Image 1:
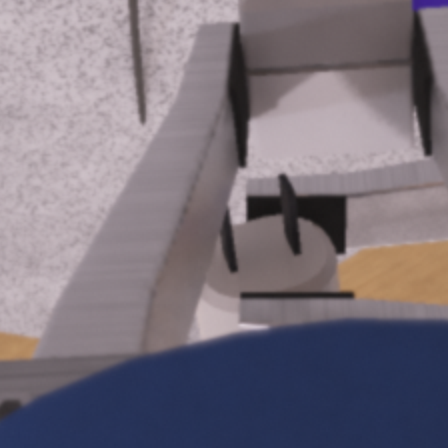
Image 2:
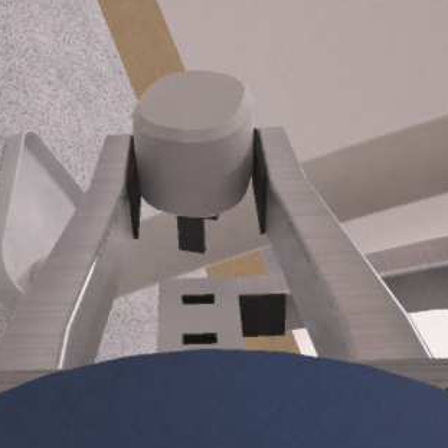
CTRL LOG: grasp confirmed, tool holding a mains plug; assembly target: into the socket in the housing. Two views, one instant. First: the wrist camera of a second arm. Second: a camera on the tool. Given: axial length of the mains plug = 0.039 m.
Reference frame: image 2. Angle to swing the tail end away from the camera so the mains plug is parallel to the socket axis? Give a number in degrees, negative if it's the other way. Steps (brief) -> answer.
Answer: Tip at [199, 234]
30 mm back along its center line: [194, 133]
If it were straight, that would be at [194, 133]
The difference has a component of 0.6 px nearer to the camera
At about 2.41 px/mm, that's 0.6 / 2.41 = 0.2 mm
Its tail end leans asin(0.2 / 30) = 0° that way
Final answer: 0

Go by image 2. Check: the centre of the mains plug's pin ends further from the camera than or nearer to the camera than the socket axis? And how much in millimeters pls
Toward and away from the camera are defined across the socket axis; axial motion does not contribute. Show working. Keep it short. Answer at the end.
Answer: Image 2: tip at [199, 234], socket at [198, 318]
Image 1: tip at [254, 189], socket at [332, 122]
Let g be the gap along the axis, d the offset away from image 2's camera, and s the offset to the right in image 2
s ≈ 1.1 mm
In image 2 it looks 20.5 mm out along the axis: 0.68 g + 0.73 d = 20.5
In image 1 it looks -15.5 mm across the axis (right is positive): -1.0 d = -15.5
Solving: g = 13.5 mm, d = 15.5 mm
Final answer: further, 15.5 mm

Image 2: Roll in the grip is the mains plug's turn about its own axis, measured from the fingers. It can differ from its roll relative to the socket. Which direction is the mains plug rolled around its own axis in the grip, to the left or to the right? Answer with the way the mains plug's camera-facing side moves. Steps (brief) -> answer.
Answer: Across its tip, its midline runs from [187, 232] to [211, 236]
Square in the fingers, that would run from [186, 234] to [212, 233]
So it's rolled about 17° to the left
Final answer: left

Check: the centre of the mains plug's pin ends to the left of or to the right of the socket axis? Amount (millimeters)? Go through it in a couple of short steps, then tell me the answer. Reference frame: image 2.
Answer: Tip at [199, 234], socket at [198, 318]
Gap along the axis ≈ 13.5 mm
Pushed straight in, it lands at [201, 273]
Its miss has a component of 4.4 px to the right
Scale that way ≈ 3.99 px/mm
Offset = 4.4 / 3.99 = 1.1 mm
Final answer: right, 1.1 mm

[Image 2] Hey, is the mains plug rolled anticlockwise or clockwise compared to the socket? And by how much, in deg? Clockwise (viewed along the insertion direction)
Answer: clockwise, 17°

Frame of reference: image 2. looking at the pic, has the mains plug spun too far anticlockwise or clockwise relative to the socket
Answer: clockwise
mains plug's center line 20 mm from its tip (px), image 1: [264, 270]
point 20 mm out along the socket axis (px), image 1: [338, 209]
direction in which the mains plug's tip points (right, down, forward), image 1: [-0.08, -0.87, -0.49]
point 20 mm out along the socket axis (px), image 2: [195, 257]
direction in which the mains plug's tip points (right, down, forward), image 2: [0.08, 0.81, 0.58]
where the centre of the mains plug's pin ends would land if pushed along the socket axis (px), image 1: [247, 130]

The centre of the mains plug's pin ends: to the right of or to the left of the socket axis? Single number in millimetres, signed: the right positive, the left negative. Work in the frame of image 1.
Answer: -15.5

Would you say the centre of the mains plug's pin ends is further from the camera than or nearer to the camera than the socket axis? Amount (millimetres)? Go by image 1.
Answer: nearer, 0.3 mm
